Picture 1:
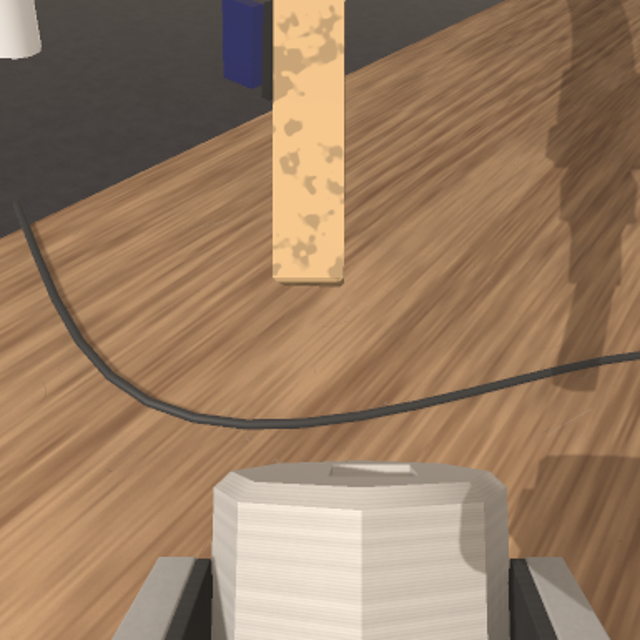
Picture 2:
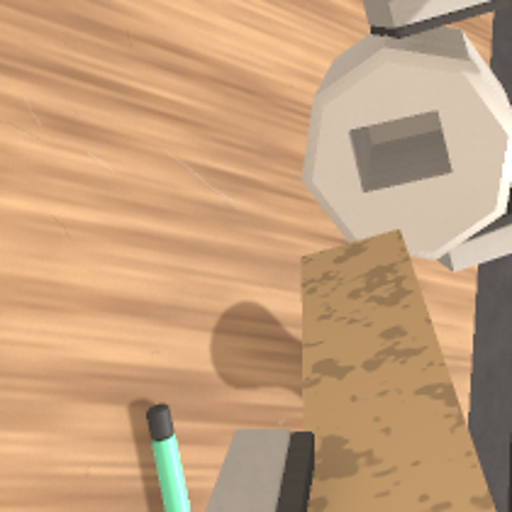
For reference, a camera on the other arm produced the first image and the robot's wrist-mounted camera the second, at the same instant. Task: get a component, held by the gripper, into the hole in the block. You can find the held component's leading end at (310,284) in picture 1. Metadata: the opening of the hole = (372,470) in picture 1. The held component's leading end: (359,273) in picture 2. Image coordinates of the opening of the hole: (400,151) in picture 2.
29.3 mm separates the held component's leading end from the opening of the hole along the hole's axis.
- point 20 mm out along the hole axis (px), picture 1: (371,334)
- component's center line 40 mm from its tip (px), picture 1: (311,44)
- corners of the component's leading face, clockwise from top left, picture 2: (306,258), (396,232), (411,289), (322,315)
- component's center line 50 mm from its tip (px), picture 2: (390,446)
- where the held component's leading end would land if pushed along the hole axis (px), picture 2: (369,211)
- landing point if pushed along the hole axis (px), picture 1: (309,465)
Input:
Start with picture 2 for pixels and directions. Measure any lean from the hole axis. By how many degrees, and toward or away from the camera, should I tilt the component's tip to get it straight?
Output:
3 degrees, toward the camera.
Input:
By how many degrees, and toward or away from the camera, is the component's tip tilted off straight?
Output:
3 degrees, away from the camera.
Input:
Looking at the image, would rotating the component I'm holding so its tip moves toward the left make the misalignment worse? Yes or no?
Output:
Yes
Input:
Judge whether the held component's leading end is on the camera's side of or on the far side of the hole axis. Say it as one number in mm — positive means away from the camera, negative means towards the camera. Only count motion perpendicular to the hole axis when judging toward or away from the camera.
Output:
12
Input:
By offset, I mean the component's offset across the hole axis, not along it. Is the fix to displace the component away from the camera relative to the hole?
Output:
No
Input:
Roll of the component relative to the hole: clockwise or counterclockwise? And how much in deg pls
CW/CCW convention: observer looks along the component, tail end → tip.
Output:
counterclockwise, 1°
